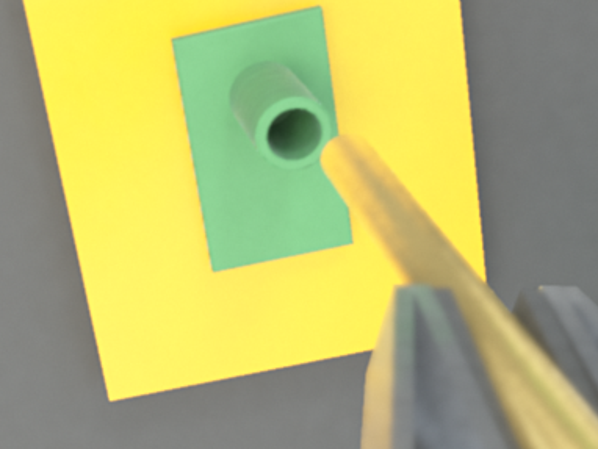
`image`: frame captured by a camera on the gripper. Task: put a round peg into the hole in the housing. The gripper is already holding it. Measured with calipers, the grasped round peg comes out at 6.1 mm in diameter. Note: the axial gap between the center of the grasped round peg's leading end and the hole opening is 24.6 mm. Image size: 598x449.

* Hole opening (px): (294, 135)
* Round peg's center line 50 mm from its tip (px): (507, 368)
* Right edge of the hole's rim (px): (322, 135)
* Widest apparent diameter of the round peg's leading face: 53 px
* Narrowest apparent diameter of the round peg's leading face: 46 px
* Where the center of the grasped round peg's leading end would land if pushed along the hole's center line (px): (300, 103)
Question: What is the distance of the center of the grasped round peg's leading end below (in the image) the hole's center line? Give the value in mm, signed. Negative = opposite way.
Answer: -4.5
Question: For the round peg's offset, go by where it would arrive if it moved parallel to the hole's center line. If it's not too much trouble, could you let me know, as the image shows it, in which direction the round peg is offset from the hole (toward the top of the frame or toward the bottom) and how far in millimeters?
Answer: Toward the top of the frame, 4.5 mm
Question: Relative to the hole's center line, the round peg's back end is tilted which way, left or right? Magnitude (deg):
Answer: Right, 1.2°
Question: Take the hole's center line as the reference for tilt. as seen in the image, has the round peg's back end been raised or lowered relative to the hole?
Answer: it's been lowered.
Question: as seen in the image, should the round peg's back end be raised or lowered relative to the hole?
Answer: it should be raised.
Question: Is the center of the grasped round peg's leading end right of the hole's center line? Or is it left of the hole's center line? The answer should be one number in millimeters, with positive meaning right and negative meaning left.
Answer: 0.3
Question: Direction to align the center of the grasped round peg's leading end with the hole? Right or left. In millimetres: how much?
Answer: Left, 0.3 mm
